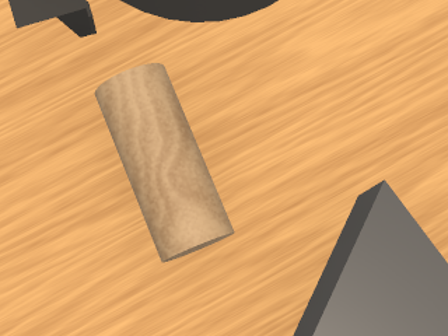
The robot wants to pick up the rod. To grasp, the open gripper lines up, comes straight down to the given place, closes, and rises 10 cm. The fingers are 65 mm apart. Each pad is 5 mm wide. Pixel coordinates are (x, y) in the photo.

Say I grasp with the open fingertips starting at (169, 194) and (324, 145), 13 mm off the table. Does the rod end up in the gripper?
No.
